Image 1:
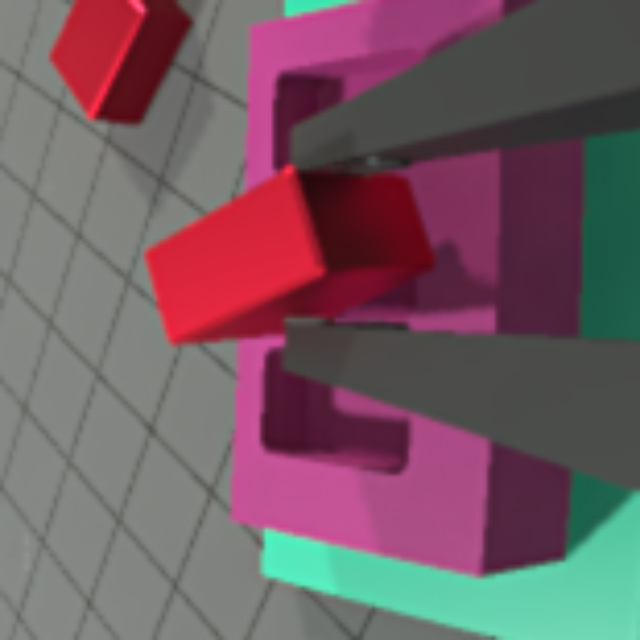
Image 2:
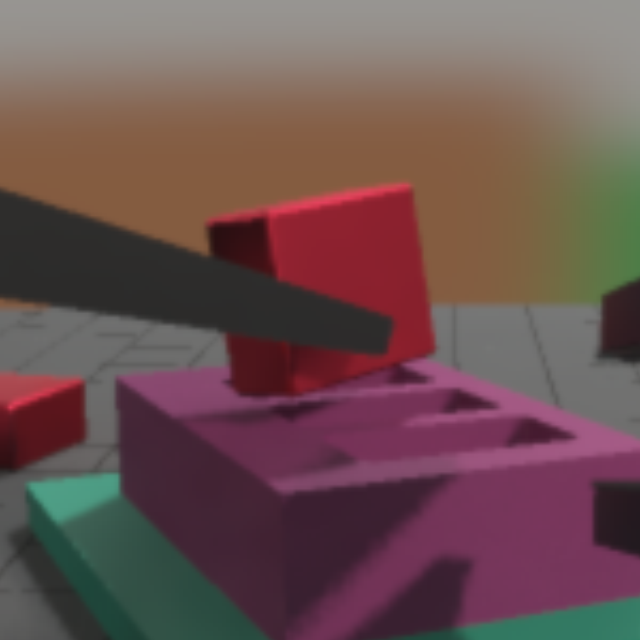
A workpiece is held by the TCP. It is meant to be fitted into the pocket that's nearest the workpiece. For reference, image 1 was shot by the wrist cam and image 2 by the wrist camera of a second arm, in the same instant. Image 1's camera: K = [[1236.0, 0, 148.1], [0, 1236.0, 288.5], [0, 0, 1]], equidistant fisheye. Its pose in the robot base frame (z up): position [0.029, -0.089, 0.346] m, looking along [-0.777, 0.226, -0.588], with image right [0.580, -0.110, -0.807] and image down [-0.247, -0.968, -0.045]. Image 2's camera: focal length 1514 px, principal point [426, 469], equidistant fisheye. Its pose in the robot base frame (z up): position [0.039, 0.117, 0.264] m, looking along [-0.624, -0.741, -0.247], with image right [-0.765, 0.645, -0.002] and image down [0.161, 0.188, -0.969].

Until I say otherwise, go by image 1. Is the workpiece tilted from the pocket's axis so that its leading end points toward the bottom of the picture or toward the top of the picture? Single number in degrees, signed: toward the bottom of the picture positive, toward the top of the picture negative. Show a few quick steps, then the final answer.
Leading end at [347, 257]
20 mm back along its center line: [250, 260]
If it were straight, that would be at [237, 248]
The difference has a component of 11.1 px toward the bottom of the picture
At about 7.91 px/mm, that's 11.1 / 7.91 = 1.4 mm
Its back end leans asin(1.4 / 20) = 4° that way, so its leading end points toward the top of the picture
Answer: -4
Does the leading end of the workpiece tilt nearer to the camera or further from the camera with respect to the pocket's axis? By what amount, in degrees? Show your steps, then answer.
Leading end at [347, 257]
20 mm back along its center line: [250, 260]
If it were straight, that would be at [237, 248]
The difference has a component of 13.1 px nearer to the camera
At about 5.11 px/mm, that's 13.1 / 5.11 = 2.6 mm
Its back end leans asin(2.6 / 20) = 7° that way, so its leading end points further from the camera
Answer: further, 7°
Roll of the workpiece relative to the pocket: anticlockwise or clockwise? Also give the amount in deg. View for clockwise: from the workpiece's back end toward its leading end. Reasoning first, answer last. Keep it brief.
Across its leading end, its midline runs from [334, 216] to [360, 299]
Matched to the pocket, that would run from [346, 213] to [348, 301]
So it's rolled about 21° anticlockwise
Answer: anticlockwise, 21°
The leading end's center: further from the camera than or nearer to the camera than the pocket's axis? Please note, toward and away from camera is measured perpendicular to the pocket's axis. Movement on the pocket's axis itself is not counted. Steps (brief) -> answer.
Image 1: leading end at [347, 257], pocket at [338, 260]
Image 2: leading end at [338, 374], pocket at [384, 406]
Let g be the gap along the axis, d the offset away from image 1's camera, and s the offset downward in image 1
s ≈ -0.4 mm
In image 1 it looks -1.2 mm out along the axis: 0.71 g + 0.7 d = -1.2
In image 2 it looks -6.4 mm across the axis (right is positive): 0.94 d - 0.34 s = -6.4
Solving: g = 5.2 mm, d = -7.0 mm
Answer: nearer
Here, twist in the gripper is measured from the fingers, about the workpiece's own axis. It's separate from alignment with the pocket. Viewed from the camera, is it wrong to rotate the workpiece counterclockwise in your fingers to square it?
Yes
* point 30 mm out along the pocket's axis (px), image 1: [173, 246]
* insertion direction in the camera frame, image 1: [0.81, 0.05, 0.59]
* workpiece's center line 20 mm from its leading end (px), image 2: [315, 233]
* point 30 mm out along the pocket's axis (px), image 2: [382, 195]
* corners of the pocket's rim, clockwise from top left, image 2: [262, 405], [455, 387], [507, 407], [302, 428]
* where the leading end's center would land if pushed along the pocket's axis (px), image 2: [338, 410]
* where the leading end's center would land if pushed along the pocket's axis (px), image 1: [373, 260]
